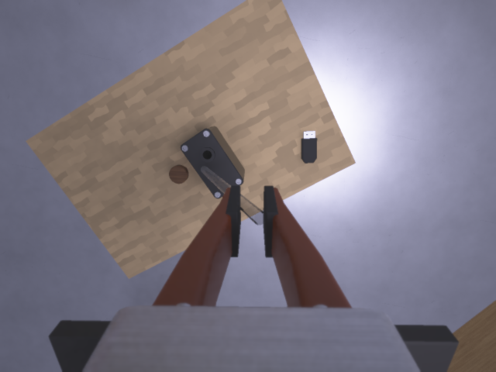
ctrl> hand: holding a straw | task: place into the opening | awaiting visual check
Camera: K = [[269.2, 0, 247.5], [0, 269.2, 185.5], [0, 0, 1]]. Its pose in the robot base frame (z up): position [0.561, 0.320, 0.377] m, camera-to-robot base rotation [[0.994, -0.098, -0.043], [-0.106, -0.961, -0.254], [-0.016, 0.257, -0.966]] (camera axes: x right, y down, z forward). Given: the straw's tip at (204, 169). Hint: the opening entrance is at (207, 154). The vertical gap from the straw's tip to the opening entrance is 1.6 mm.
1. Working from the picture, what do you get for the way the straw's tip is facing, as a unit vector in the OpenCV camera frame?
[-0.34, -0.22, 0.92]
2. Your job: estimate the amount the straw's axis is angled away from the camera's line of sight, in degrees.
14.2°
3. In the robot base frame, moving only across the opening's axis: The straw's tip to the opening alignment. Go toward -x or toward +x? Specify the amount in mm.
+x, 5.5 mm
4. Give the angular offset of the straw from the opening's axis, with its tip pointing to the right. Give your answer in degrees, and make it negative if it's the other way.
-20.6
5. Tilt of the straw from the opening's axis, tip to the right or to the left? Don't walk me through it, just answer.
left
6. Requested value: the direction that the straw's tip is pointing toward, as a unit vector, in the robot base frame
[-0.35, 0.01, -0.94]
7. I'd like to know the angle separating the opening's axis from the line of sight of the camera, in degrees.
12.6°
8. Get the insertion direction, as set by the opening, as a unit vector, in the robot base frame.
[0.00, 0.00, -1.00]
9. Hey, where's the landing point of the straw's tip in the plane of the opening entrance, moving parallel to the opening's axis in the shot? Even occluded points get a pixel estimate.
(204, 169)
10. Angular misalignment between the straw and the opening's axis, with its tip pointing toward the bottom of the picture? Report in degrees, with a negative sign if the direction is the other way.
1.3
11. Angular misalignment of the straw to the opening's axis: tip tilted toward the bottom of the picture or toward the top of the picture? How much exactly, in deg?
down, 1.3°
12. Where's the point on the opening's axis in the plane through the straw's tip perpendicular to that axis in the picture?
(207, 155)
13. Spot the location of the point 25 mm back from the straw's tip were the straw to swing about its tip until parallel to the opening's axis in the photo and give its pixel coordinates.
(199, 174)
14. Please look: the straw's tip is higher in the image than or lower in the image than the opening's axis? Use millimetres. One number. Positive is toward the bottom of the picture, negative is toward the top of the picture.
15.9
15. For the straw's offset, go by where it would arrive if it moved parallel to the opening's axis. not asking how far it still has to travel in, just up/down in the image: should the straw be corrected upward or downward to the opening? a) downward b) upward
b
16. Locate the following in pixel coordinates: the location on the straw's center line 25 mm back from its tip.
(208, 173)
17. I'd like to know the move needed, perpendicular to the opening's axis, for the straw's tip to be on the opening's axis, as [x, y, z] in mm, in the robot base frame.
[5.5, 15.5, 0.0]
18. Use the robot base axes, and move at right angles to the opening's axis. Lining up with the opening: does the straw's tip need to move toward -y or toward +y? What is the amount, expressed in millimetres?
+y, 15.5 mm
